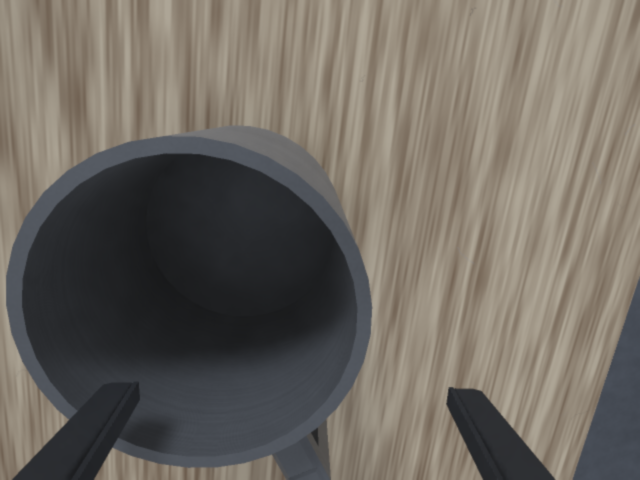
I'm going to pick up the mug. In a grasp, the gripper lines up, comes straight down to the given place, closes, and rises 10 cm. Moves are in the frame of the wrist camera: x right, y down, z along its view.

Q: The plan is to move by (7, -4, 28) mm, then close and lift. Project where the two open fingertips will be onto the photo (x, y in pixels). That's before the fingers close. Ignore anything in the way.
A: (200, 346) and (443, 351)

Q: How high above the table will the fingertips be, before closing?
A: 57 mm

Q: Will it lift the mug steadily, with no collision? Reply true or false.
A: false

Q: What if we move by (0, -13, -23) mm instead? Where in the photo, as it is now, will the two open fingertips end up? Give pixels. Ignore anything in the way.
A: (91, 365) and (479, 372)

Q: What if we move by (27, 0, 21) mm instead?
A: (261, 366) and (516, 370)

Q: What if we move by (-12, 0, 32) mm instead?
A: (144, 356) and (382, 360)

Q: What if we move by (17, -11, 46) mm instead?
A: (241, 315) and (456, 320)

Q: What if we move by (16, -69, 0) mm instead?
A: (204, 105) and (509, 119)

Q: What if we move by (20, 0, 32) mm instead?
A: (245, 355) and (481, 360)
